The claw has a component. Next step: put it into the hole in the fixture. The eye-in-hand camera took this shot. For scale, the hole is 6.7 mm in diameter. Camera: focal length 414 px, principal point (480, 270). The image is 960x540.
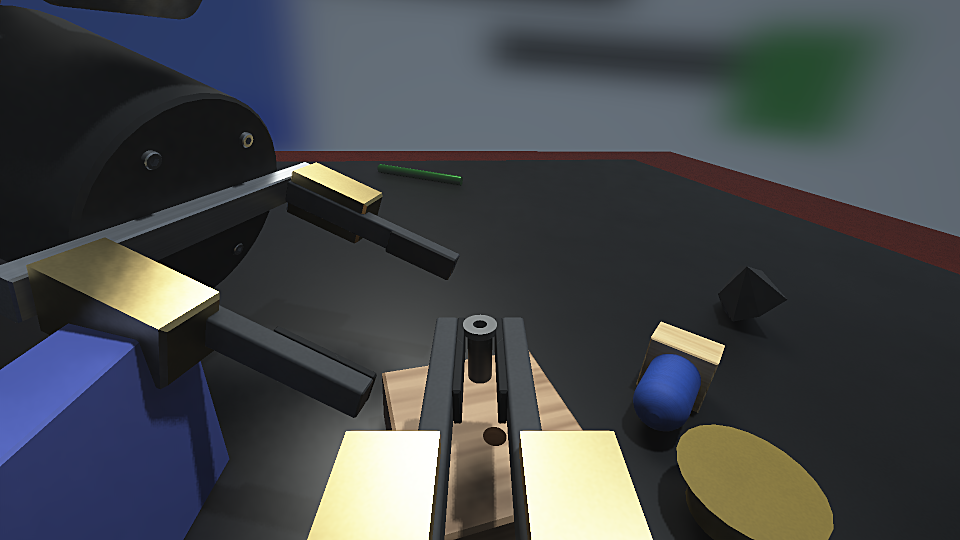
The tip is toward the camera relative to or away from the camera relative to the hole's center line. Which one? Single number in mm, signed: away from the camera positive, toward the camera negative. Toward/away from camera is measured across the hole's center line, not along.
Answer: 3.6
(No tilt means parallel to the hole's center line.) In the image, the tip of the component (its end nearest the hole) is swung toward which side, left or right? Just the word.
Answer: right
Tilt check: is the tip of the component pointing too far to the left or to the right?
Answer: right
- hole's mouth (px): (494, 436)
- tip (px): (479, 375)
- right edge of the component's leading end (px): (491, 376)
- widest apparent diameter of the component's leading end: 24 px
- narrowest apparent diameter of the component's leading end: 16 px
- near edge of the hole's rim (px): (494, 445)
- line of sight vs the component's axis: 48.6°
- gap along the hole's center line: 18.0 mm
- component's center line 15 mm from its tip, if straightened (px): (484, 329)
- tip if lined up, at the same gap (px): (500, 387)
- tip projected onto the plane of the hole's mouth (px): (475, 423)
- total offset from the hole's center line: 6.9 mm
